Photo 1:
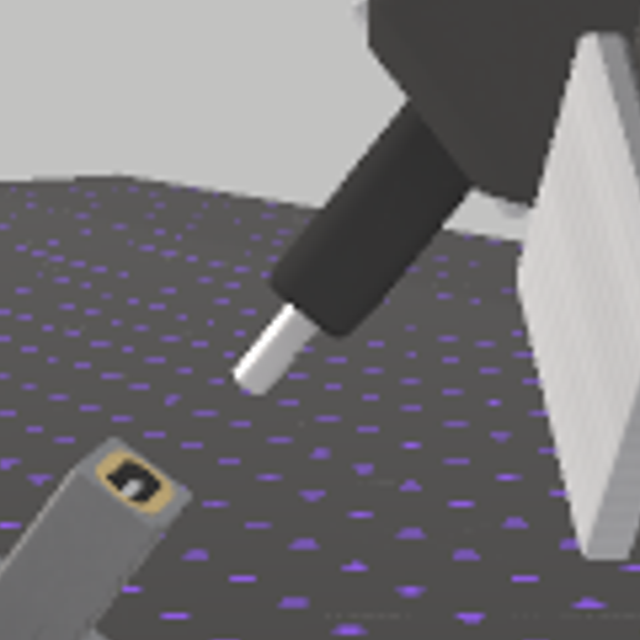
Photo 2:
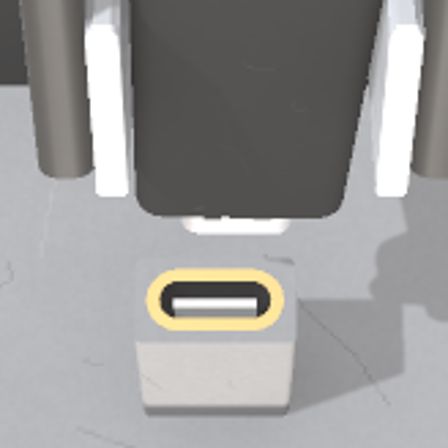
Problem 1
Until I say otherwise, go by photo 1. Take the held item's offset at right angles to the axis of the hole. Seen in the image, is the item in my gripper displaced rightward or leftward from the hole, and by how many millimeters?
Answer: Rightward, 2.2 mm

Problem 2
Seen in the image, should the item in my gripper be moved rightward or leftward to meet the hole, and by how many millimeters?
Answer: Leftward, 2.2 mm

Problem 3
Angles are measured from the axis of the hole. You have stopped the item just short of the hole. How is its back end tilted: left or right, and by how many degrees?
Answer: Right, 1.8°

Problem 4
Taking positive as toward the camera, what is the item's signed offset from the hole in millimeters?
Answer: +1.8 mm

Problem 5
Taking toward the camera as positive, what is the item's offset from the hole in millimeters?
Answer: 1.8 mm

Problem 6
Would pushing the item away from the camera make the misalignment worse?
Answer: No

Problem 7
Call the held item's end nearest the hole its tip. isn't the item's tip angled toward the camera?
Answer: no

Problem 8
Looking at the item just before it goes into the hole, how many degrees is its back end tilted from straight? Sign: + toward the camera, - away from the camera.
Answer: +1.8°

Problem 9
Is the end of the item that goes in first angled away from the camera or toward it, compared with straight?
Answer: away
